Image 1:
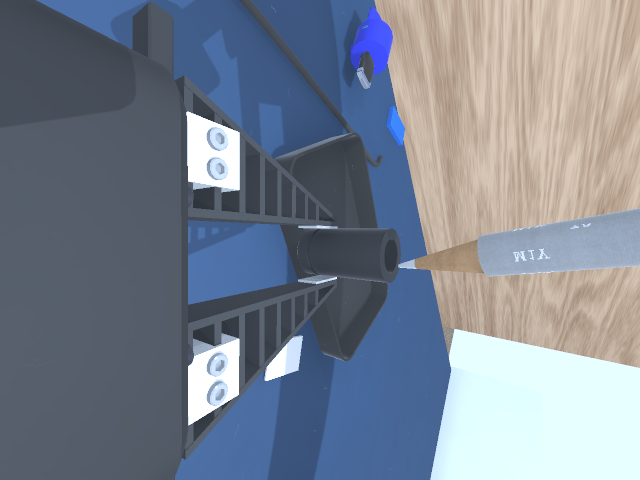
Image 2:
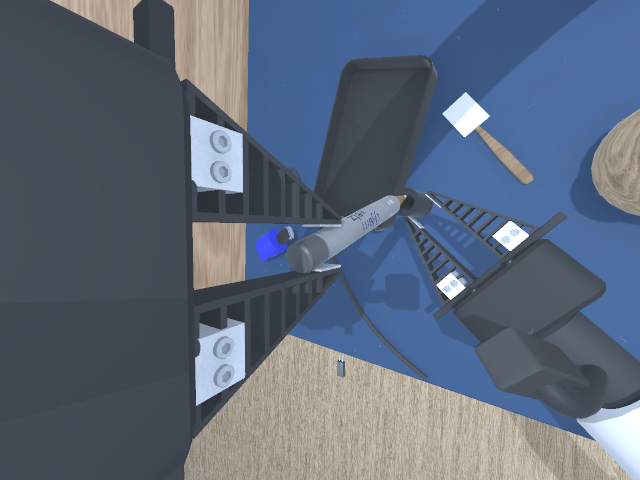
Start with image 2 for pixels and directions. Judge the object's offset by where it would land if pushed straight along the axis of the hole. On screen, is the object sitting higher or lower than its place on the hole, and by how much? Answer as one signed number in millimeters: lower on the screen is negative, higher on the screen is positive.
+5 mm
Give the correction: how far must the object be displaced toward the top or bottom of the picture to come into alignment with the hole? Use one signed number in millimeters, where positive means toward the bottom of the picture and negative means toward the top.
+5 mm
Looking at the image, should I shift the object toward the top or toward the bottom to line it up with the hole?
Shift it toward the bottom of the image.
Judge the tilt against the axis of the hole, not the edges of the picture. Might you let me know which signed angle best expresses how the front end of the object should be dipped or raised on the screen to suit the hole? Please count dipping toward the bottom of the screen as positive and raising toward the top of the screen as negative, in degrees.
+15°
